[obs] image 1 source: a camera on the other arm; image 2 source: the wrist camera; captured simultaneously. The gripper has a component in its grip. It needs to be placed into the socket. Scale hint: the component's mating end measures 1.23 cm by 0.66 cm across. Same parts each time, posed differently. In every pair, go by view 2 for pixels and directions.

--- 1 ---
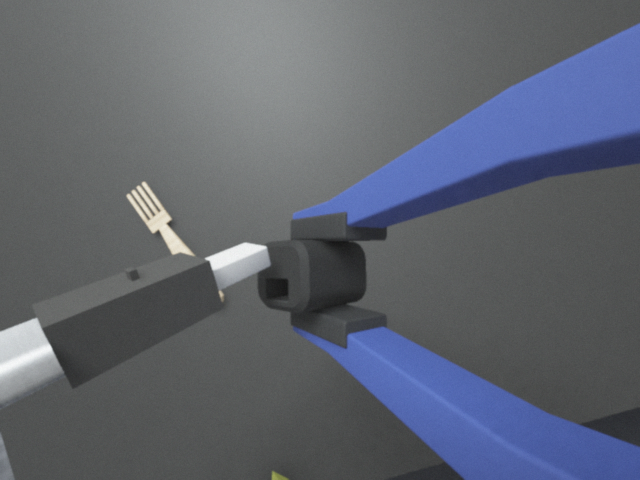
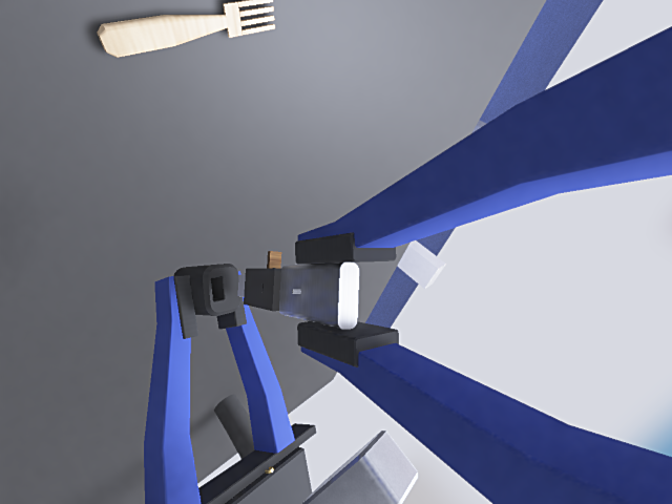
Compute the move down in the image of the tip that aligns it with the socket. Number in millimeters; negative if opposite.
1.8

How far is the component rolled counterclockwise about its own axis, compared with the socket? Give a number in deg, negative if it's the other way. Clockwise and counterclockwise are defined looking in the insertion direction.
-9.2

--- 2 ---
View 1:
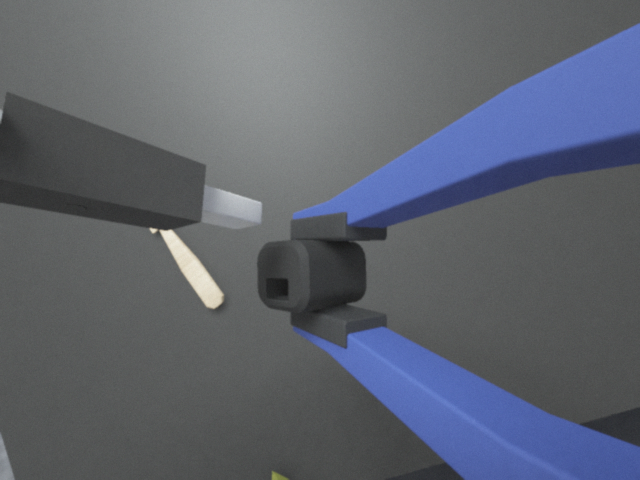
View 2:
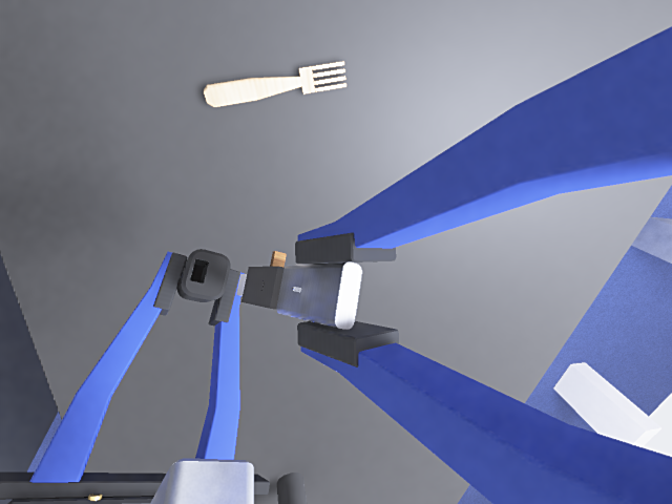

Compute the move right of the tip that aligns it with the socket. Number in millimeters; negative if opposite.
-22.5

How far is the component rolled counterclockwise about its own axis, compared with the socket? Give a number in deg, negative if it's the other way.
3.1
